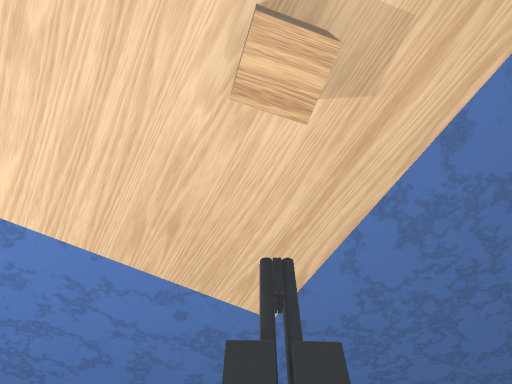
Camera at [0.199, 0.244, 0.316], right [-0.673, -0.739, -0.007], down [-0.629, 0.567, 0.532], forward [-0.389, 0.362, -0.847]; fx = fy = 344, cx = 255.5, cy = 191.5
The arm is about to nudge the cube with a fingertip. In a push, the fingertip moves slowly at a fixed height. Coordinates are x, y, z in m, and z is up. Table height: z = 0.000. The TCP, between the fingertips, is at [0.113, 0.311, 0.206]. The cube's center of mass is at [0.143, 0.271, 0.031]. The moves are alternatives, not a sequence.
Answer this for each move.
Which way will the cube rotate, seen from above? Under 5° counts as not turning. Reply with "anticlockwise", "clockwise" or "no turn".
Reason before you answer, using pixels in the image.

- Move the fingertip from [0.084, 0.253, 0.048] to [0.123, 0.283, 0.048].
Center of mass: [281, 63]
Path: [347, 109] to [286, 98]
Looking along the push, its line passes 0.022 m left of the center of mass.
Pushing on the left turns it clockwise.
Answer: clockwise

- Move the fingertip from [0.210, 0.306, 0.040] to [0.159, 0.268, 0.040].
Center of mass: [281, 63]
Path: [185, 29] to [270, 47]
Looking along the push, its line passes 0.011 m left of the center of mass.
Pushing on the left turns it clockwise.
Answer: clockwise
